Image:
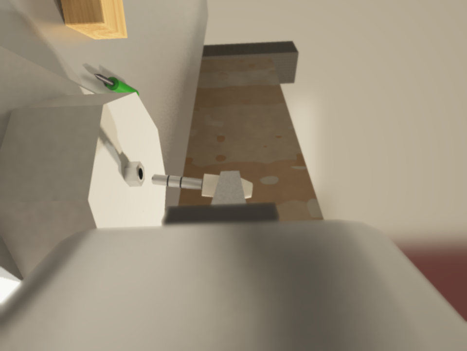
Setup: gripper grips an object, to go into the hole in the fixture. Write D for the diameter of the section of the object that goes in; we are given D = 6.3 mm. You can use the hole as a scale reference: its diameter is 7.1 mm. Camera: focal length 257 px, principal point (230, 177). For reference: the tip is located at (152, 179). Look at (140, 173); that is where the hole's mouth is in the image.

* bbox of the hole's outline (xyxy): [138, 167, 142, 179]
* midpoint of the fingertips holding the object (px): (230, 184)
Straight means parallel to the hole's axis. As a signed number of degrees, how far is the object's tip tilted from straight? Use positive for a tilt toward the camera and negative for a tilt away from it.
+3°
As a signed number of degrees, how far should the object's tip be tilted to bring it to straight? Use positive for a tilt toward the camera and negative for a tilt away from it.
-3°
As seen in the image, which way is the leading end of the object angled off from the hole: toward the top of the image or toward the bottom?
top
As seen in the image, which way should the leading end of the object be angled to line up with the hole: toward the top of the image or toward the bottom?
bottom
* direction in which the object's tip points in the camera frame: [-0.99, -0.11, -0.04]
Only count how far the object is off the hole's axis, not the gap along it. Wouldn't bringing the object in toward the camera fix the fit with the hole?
Yes
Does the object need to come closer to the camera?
Yes.
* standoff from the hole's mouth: 5.9 mm
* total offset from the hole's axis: 4.2 mm
